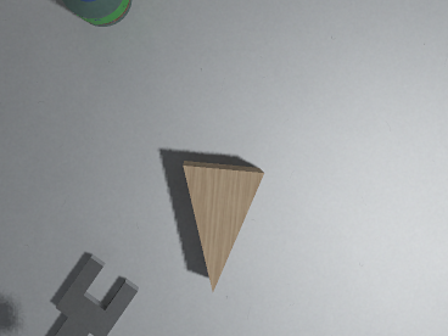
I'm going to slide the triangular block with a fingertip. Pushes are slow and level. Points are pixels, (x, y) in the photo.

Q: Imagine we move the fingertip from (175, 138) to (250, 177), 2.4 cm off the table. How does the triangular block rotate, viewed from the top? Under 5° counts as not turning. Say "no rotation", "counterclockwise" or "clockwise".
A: clockwise
